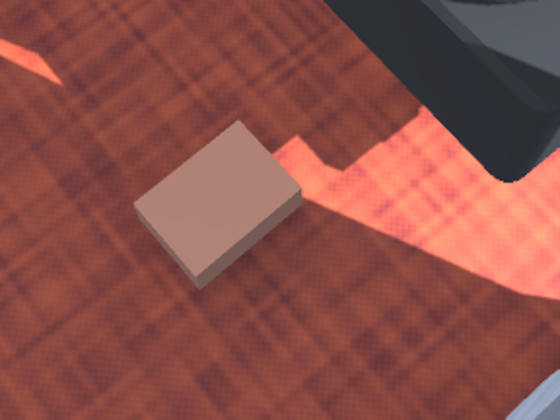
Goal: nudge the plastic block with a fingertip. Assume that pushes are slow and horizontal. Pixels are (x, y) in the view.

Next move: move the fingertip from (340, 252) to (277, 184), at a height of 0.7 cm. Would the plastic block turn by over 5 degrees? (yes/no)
yes
